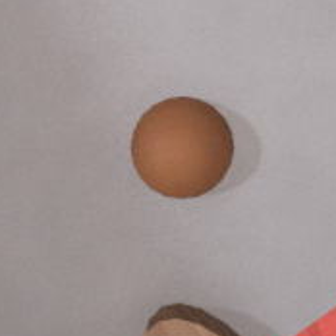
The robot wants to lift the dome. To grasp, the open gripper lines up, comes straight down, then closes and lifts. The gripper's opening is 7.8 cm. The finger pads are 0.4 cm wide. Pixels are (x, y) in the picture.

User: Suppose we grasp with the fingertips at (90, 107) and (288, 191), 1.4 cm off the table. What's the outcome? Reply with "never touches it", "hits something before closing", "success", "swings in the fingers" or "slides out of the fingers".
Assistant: slides out of the fingers
